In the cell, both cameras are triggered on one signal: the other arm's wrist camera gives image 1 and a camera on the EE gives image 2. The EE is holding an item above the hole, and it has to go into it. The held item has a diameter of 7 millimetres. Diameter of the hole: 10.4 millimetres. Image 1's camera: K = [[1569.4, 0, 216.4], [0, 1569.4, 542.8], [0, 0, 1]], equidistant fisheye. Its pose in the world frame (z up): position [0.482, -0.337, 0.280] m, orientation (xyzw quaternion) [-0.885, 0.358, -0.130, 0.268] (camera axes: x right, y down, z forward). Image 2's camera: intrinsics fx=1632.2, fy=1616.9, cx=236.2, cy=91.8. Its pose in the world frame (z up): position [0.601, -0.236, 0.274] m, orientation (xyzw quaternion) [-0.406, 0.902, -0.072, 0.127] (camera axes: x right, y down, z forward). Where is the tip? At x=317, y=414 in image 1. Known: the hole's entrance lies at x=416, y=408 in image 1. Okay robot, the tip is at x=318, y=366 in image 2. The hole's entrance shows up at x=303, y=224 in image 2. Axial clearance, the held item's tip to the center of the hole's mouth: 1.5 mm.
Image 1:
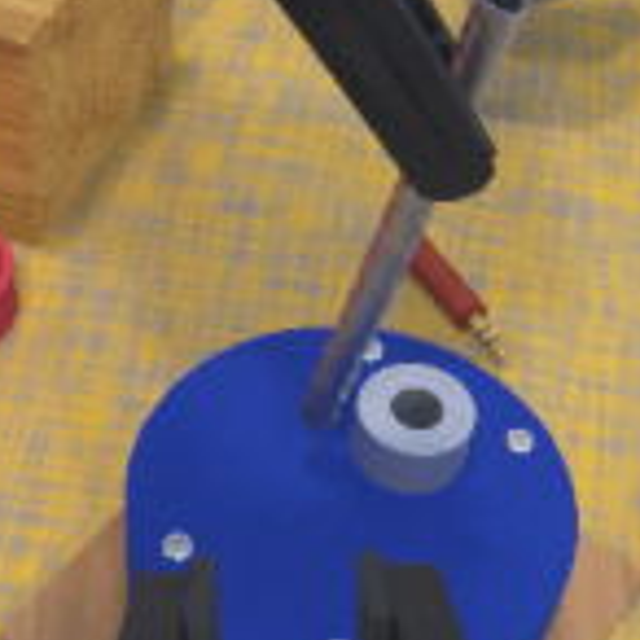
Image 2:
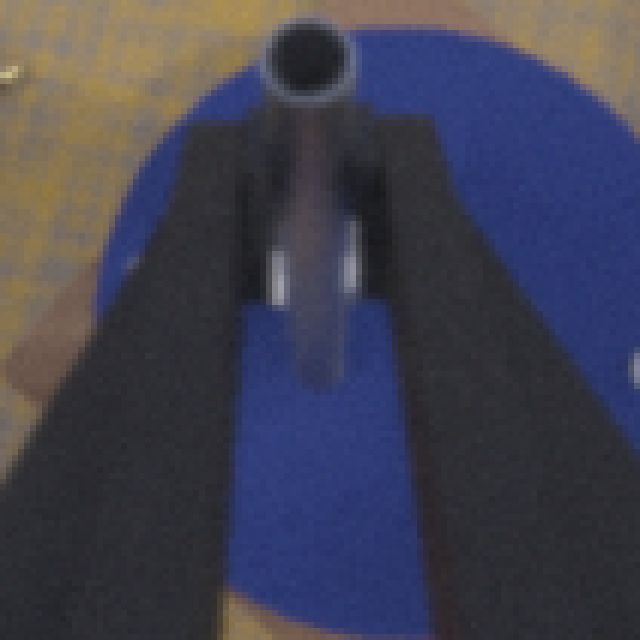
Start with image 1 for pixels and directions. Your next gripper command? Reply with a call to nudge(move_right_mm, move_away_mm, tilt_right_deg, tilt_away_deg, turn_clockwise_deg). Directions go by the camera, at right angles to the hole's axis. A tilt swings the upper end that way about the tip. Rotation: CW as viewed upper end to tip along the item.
nudge(18.2, 7.2, -10, 4, 0)
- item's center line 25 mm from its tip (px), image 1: x=352, y=337
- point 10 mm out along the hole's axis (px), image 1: x=424, y=373
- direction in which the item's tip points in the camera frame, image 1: [-0.19, 0.47, 0.86]
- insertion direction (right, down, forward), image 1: [-0.04, 0.57, 0.82]
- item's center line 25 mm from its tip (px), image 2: x=316, y=321
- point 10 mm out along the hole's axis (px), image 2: x=293, y=213
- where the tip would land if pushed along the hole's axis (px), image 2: x=319, y=367
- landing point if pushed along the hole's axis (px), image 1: x=316, y=419
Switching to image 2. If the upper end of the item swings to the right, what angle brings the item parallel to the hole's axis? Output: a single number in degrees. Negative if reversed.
-7
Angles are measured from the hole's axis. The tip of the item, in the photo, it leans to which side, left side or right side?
left
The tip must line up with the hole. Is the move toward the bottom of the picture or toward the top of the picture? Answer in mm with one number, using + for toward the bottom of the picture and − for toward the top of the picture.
-19.4
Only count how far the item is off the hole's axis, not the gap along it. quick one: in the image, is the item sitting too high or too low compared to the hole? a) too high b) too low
b
